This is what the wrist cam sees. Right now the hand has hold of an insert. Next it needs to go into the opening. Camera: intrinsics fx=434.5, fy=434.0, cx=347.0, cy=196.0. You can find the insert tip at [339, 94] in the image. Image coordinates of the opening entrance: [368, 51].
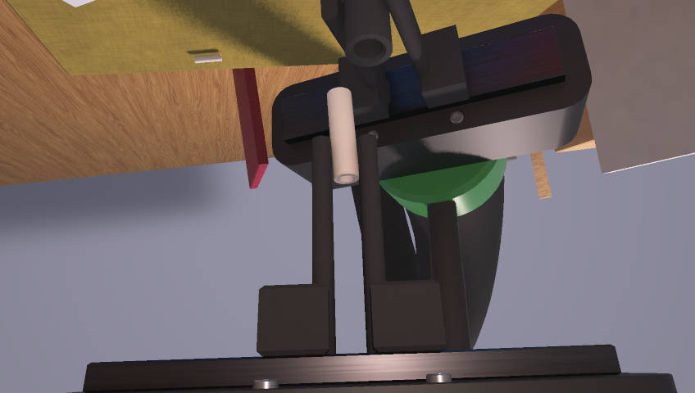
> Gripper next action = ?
Swing the insert's rear end 3° left, pivoting on its tip. Move the insert 0.9 cm right and 1.1 cm towards the camera. Then guide it straight in.
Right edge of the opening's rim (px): [383, 50]
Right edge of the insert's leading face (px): [351, 93]
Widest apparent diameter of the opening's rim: 30 px
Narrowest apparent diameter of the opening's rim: 20 px
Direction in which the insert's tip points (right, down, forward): [-0.08, -0.93, 0.37]
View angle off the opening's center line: 50°
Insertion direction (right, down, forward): [-0.03, -0.93, 0.37]
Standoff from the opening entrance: 0.6 cm
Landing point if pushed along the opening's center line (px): [338, 76]
